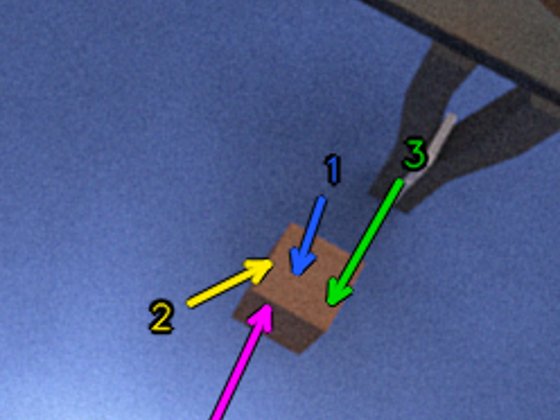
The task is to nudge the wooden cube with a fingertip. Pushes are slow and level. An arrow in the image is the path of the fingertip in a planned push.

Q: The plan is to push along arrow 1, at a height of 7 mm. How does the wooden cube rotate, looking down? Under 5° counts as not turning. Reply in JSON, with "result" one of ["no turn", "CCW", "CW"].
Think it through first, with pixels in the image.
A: The push goes from (321, 199) to (297, 270).
In the image, it goes mostly down.
The center of mass is at (295, 291). Projected to the push's height, it's at (288, 298).
The push's line passes through the center of mass.
Pushing down, through the center of mass, slides it with almost no turn.
Answer: {"result": "no turn"}
